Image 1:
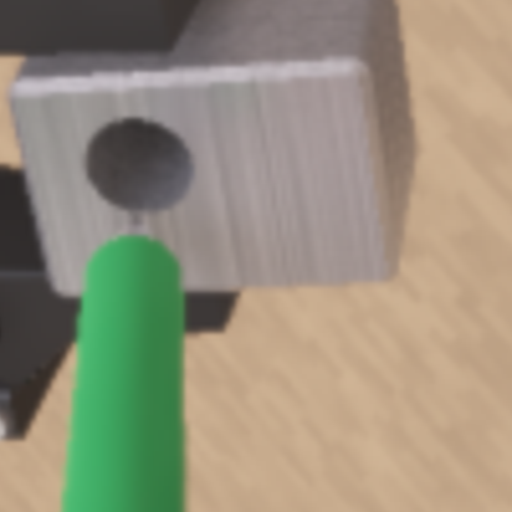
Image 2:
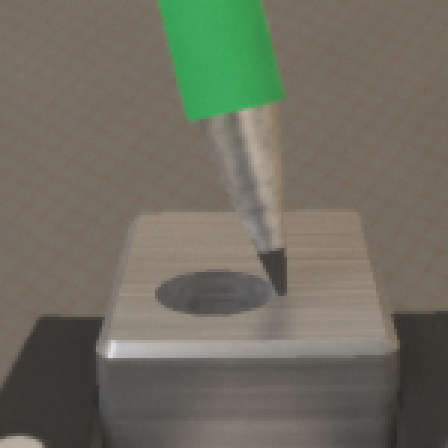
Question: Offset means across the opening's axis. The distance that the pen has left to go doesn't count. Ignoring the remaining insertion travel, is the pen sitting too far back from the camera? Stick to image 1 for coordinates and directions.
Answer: Yes.
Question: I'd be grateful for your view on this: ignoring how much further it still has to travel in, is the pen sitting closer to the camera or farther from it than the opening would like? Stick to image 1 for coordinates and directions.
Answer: farther
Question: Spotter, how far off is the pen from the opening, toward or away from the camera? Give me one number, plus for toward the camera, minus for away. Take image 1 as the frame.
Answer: -6.6 mm
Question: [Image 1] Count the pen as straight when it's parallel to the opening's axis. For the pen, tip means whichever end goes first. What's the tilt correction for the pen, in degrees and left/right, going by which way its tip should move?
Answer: 5.2° right
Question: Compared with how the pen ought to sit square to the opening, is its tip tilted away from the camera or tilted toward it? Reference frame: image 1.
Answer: Away from the camera
